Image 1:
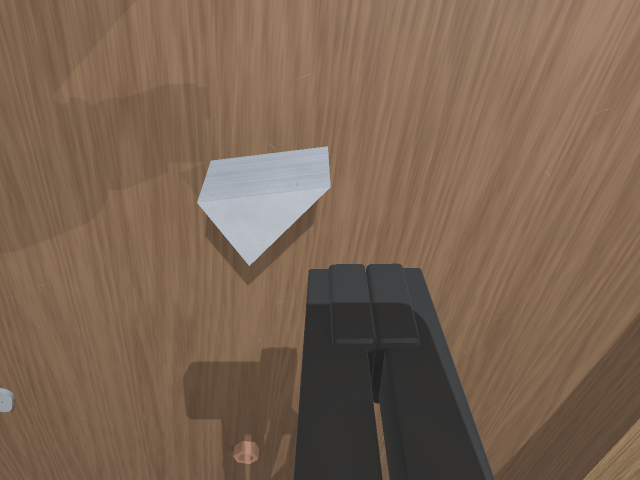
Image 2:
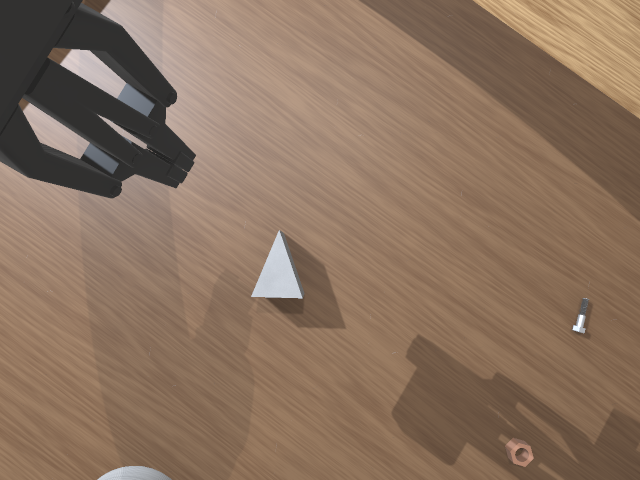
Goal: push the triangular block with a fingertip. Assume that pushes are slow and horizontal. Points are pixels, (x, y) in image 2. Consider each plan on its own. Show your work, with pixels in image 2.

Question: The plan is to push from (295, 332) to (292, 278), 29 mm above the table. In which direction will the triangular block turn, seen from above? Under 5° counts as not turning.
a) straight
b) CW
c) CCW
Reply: Center of mass: (280, 273)
Looking along the push, its line passes 12 mm right of the center of mass.
Pushing on the right turns it counterclockwise.
Answer: c

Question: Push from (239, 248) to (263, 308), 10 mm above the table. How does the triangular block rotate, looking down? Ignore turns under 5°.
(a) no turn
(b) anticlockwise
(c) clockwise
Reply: Center of mass: (280, 273)
Looking along the push, its line passes 28 mm right of the center of mass.
Pushing on the right turns it counterclockwise.
Answer: b

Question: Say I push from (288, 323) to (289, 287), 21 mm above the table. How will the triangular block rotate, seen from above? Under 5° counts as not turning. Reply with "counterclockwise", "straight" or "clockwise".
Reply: Center of mass: (280, 273)
Looking along the push, its line passes 9 mm right of the center of mass.
Pushing on the right turns it counterclockwise.
Answer: counterclockwise
